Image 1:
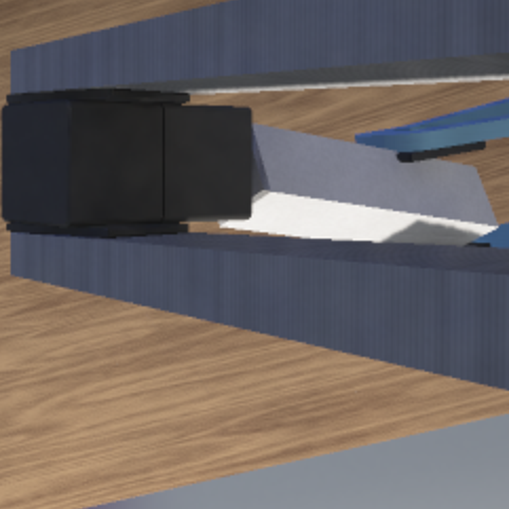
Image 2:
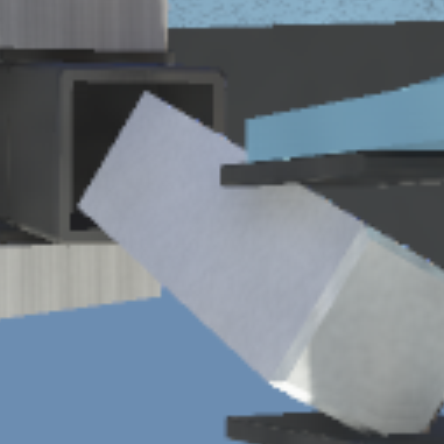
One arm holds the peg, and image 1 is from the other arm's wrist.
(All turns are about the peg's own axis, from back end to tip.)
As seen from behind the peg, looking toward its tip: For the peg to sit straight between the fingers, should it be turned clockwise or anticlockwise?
Anticlockwise
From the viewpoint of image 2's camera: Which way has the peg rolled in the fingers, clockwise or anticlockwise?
Clockwise
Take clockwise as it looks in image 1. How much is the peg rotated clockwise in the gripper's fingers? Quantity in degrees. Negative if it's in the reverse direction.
-29
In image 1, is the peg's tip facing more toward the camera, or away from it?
Toward
